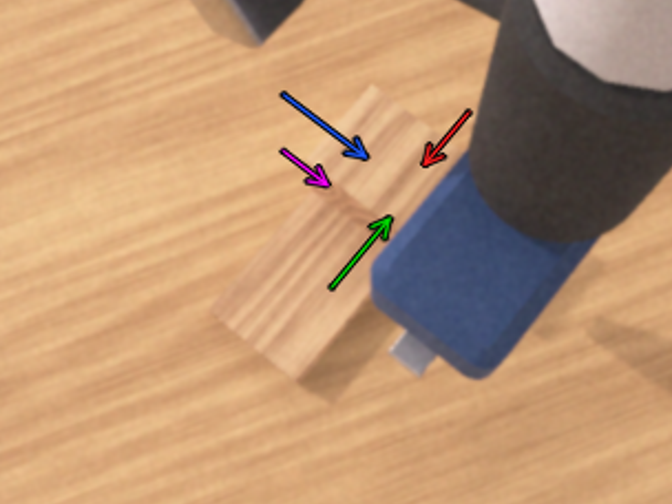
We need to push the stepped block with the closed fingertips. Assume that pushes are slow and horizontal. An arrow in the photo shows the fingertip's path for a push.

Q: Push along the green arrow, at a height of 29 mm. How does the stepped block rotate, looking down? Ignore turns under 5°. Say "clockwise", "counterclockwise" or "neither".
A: counterclockwise
